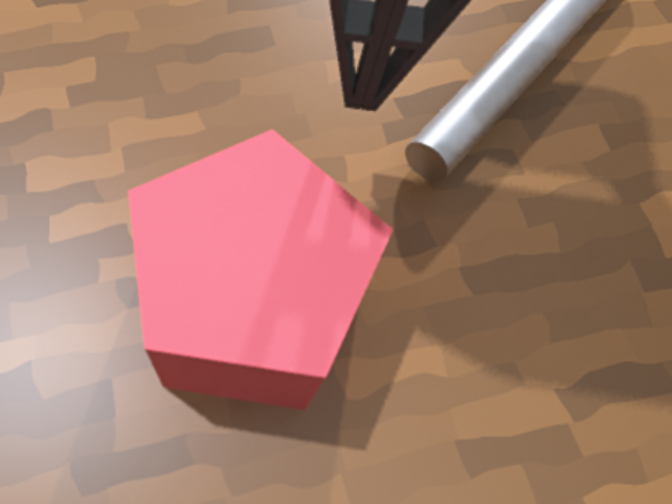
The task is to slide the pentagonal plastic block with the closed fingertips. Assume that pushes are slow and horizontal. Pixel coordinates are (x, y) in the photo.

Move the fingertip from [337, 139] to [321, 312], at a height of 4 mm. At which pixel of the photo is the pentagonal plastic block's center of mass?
[250, 280]

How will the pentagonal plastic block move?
It slides, and turns clockwise by about 20° (seen from above).
